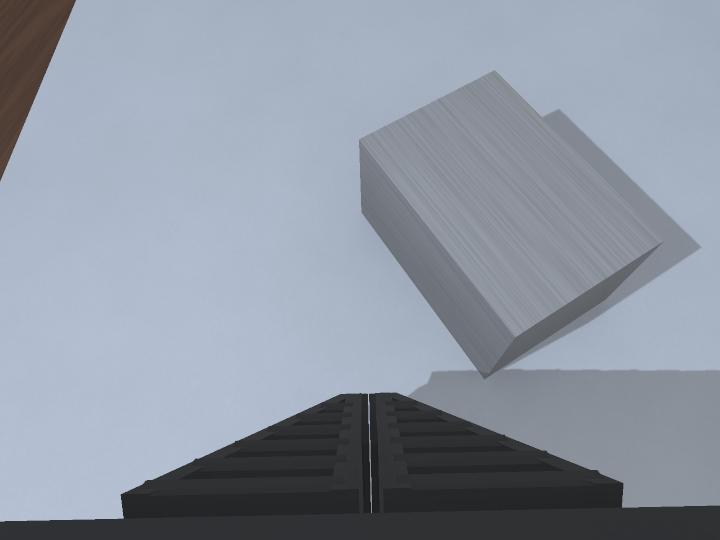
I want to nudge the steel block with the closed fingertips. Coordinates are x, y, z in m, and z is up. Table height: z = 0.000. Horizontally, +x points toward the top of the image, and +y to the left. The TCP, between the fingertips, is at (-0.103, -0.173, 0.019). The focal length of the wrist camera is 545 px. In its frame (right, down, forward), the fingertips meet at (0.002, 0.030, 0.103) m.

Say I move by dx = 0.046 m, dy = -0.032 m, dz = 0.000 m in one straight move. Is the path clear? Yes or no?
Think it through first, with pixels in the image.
Path of the gripper's tip: (369, 428) to (511, 216)
Height above the table: 0.019 m to 0.019 m
After 0.024 m, a finger hits the steel block at (484, 297).
Answer: No
